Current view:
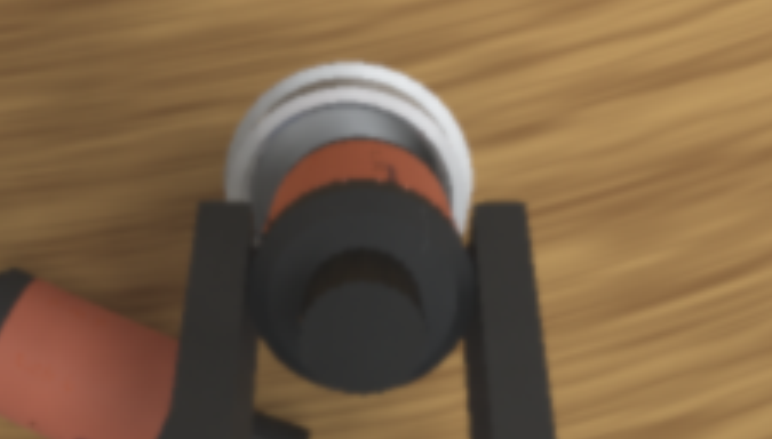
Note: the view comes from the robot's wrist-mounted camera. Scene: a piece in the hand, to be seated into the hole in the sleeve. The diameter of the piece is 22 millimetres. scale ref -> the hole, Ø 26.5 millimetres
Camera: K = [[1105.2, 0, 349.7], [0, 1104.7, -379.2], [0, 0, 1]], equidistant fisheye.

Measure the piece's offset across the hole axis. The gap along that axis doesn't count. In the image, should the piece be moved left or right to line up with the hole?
Left

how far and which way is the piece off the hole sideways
1.7 mm right
